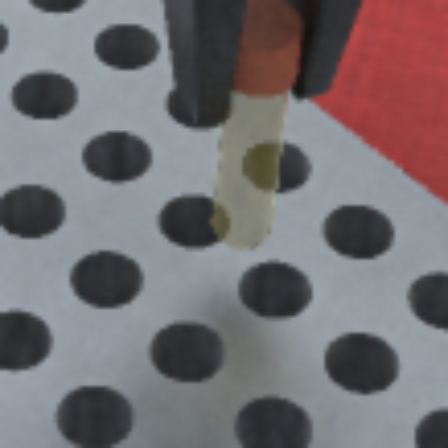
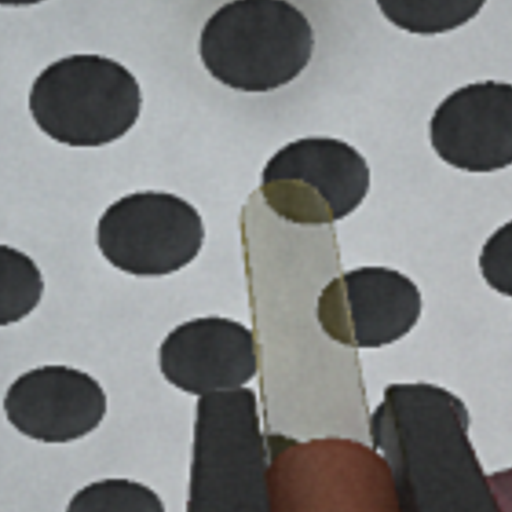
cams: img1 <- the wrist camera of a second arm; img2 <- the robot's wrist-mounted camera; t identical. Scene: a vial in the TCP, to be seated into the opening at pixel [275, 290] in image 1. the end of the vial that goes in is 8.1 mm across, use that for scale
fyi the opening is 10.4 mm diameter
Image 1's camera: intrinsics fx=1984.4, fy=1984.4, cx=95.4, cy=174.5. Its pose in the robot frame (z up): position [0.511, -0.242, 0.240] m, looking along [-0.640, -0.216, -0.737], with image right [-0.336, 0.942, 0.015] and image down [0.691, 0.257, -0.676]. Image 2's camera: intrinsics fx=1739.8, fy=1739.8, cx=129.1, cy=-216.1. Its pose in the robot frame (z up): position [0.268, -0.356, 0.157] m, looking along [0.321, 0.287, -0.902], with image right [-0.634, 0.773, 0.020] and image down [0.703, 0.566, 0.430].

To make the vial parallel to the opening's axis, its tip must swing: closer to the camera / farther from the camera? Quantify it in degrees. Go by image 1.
0°
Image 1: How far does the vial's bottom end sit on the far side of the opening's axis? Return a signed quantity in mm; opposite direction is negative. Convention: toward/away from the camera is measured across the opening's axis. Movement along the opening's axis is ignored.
2
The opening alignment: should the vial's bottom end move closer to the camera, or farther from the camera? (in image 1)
Closer
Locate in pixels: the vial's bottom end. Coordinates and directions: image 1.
(241, 229)
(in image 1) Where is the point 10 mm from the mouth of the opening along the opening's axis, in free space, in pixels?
(281, 243)
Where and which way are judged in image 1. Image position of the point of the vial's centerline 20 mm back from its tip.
(252, 128)
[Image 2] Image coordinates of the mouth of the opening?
(315, 181)
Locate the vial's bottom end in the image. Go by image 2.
(284, 212)
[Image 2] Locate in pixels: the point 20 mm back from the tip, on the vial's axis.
(310, 379)
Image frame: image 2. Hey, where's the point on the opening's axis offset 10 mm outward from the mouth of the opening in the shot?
(328, 252)
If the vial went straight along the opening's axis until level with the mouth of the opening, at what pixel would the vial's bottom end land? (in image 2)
(274, 144)
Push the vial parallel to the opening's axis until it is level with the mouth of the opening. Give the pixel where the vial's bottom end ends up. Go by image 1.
(236, 274)
